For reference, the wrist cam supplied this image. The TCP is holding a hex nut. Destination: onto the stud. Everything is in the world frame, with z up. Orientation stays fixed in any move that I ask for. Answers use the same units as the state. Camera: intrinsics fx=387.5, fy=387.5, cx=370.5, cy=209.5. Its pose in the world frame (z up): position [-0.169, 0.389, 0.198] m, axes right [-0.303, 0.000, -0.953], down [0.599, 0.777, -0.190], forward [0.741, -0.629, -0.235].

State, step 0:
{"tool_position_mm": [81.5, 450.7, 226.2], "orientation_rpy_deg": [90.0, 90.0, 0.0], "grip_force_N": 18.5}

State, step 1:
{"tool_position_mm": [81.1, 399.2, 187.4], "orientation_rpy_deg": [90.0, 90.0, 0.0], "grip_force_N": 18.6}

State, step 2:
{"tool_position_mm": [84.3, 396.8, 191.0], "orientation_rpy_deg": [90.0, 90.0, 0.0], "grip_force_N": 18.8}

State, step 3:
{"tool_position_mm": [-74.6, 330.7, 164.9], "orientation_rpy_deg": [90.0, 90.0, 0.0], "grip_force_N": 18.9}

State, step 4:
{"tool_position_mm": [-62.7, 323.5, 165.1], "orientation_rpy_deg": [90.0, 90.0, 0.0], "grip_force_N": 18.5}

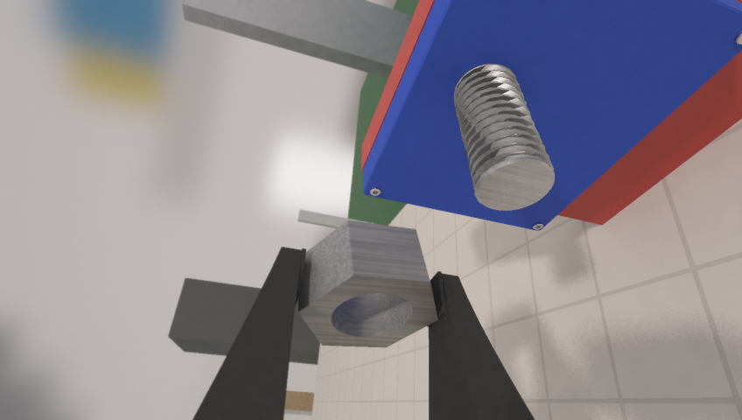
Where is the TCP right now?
[-62.7, 323.5, 165.1]

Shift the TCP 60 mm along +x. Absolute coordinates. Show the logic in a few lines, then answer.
Now at [-62.7, 323.5, 165.1]
Move by [60.0, 0.0, 0.0]
x: -62.7 + 60.0 = -2.7
y: 323.5 + 0.0 = 323.5
z: 165.1 + 0.0 = 165.1
Final answer: [-2.7, 323.5, 165.1]
